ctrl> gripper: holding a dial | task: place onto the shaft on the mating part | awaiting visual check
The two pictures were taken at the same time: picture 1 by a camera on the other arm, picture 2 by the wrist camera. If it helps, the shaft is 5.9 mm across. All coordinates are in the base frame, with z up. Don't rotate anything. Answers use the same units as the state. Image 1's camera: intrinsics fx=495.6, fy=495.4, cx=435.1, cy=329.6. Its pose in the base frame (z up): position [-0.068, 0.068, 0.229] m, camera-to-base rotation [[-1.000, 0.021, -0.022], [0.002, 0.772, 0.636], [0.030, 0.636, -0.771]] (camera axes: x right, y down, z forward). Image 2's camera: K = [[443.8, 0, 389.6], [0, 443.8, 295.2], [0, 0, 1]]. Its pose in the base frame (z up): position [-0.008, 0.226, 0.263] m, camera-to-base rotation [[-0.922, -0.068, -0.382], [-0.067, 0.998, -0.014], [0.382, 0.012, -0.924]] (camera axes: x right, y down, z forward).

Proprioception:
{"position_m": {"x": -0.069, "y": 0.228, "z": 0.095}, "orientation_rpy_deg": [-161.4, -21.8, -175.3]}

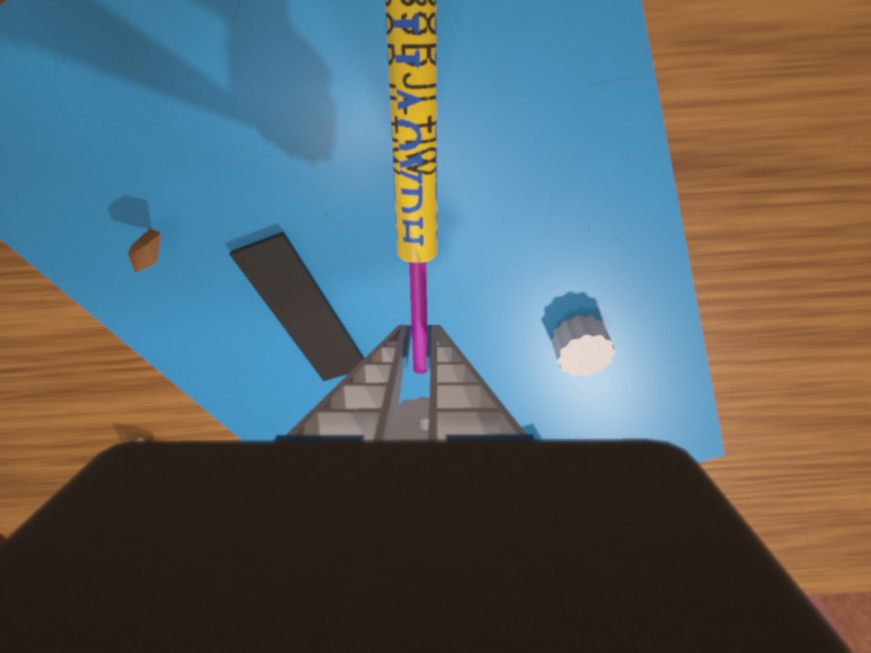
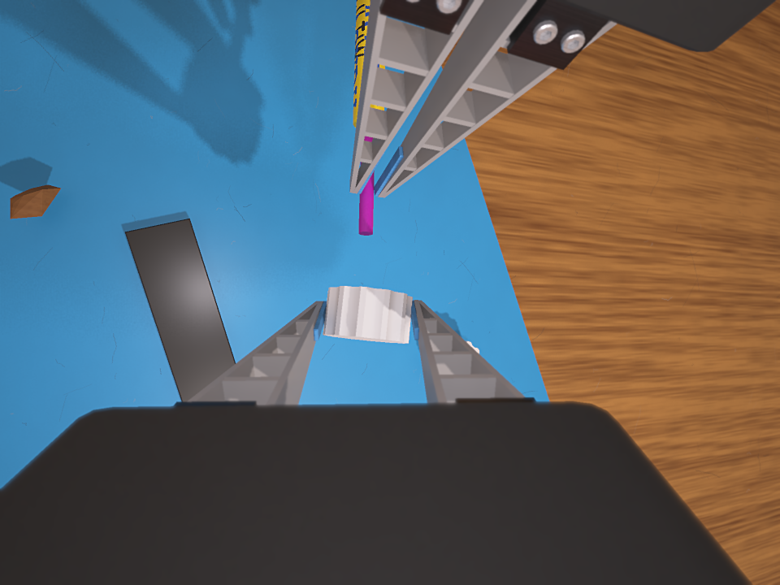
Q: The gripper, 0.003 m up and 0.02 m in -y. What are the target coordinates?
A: {"x": -0.069, "y": 0.208, "z": 0.098}
